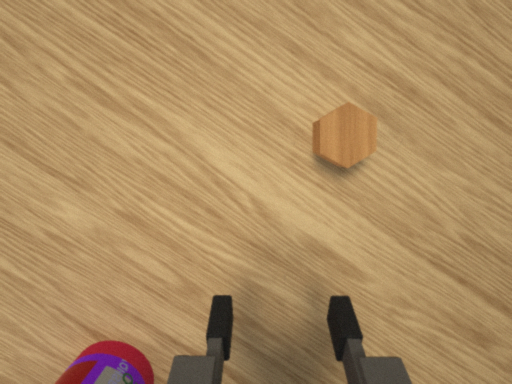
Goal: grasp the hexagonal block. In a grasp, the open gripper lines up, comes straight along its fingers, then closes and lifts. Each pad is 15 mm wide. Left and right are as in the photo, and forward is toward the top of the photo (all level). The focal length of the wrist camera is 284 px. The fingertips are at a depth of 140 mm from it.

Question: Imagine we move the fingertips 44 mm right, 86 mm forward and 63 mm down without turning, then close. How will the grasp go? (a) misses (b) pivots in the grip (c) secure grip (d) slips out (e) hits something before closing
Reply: c

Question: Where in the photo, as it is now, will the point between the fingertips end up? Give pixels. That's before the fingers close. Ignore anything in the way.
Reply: (342, 135)

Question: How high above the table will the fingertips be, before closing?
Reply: 13 mm
